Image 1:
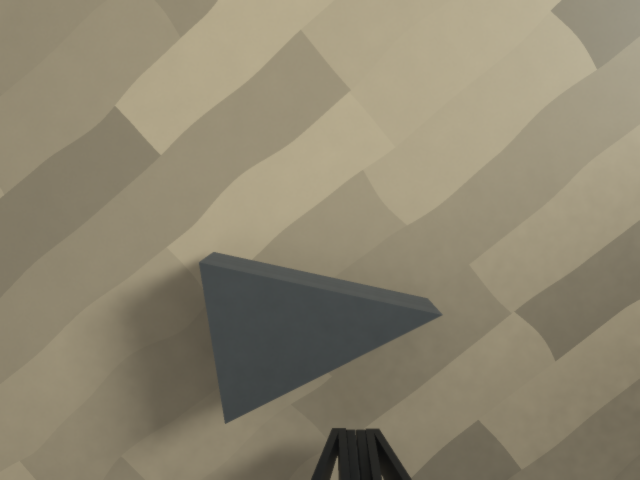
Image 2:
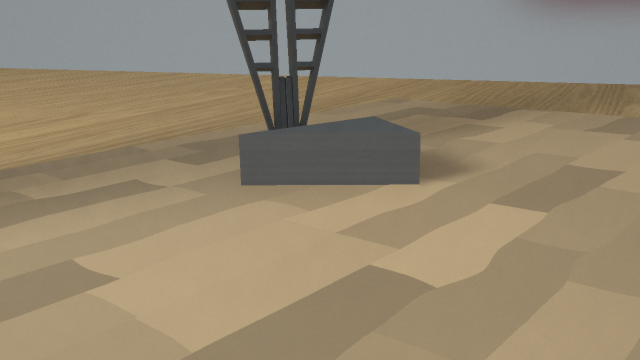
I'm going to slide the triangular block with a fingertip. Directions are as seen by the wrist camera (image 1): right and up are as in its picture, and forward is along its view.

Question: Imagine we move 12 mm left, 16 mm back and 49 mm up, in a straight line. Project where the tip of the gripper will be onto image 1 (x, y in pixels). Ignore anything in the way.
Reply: (306, 244)

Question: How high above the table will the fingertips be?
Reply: 18 mm

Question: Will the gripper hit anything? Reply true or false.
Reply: true
